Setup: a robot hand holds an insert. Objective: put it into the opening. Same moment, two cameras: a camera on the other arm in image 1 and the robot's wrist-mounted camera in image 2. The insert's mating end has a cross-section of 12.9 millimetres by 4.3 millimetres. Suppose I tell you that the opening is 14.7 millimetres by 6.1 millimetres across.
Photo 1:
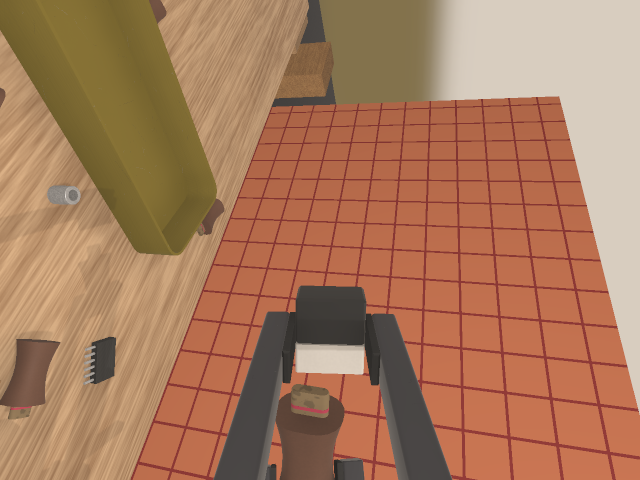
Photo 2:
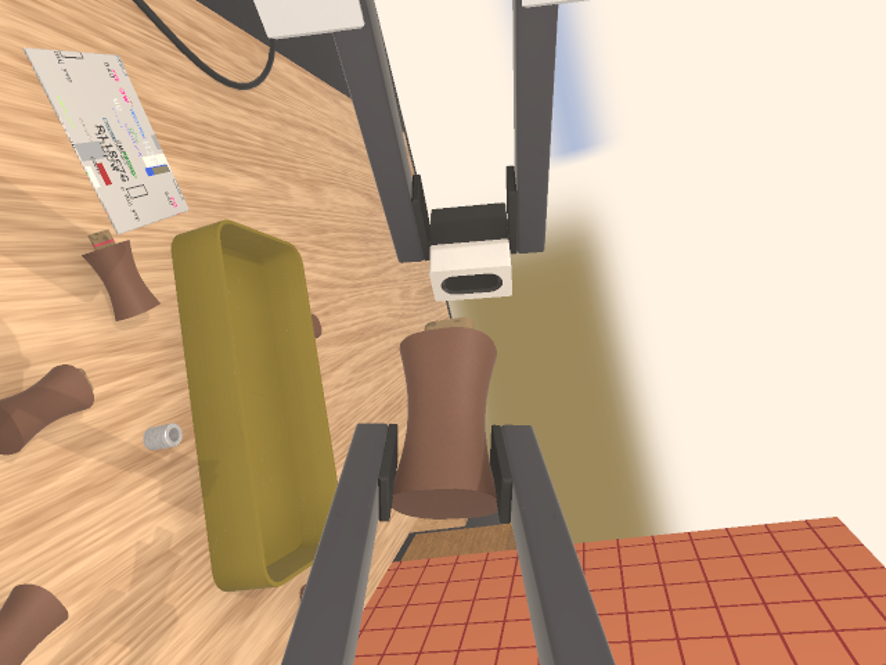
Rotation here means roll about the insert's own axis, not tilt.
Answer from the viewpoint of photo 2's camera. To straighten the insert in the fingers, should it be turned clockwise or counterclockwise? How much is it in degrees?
Clockwise, 18°
